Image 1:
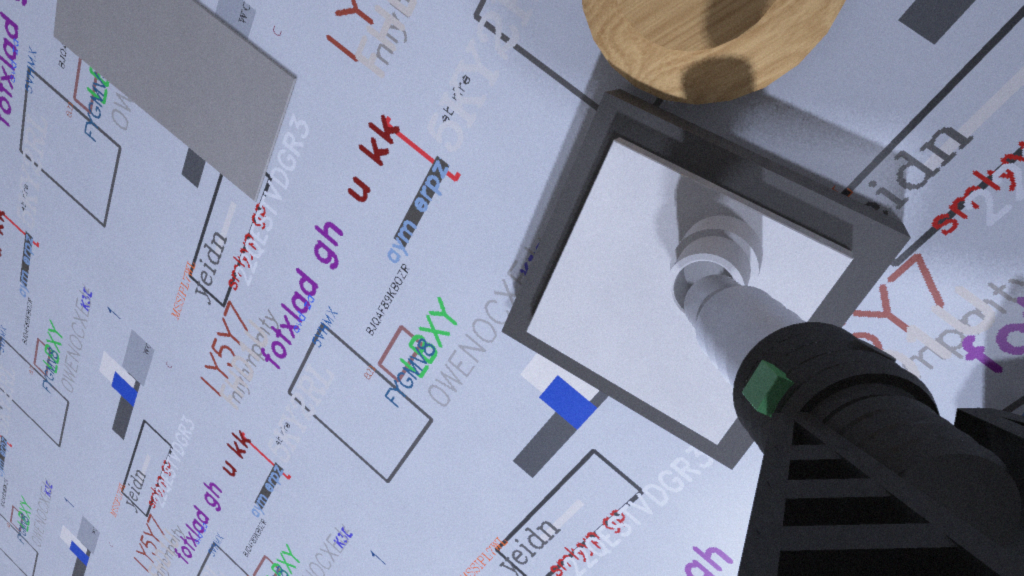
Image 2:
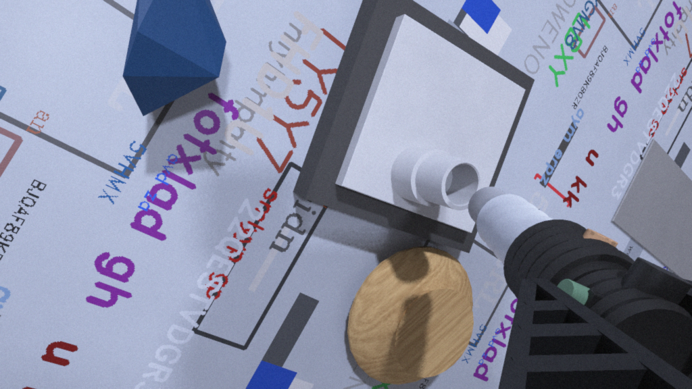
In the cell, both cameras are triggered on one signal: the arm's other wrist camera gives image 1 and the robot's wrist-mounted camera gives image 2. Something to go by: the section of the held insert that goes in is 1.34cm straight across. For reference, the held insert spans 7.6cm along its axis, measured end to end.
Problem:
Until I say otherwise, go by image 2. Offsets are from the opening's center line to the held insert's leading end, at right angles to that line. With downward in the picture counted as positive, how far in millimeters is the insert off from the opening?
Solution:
+5.0 mm
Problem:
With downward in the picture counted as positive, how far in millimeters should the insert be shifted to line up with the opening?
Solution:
-5.0 mm
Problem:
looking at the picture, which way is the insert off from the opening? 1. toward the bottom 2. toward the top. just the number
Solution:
1
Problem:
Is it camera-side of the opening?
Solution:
Yes.
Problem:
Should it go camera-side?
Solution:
No.
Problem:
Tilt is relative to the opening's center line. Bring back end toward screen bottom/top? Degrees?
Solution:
Toward screen top, 11°
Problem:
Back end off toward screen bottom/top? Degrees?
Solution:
Toward screen bottom, 11°
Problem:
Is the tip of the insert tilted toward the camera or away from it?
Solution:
away
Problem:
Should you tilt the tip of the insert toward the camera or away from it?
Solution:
toward
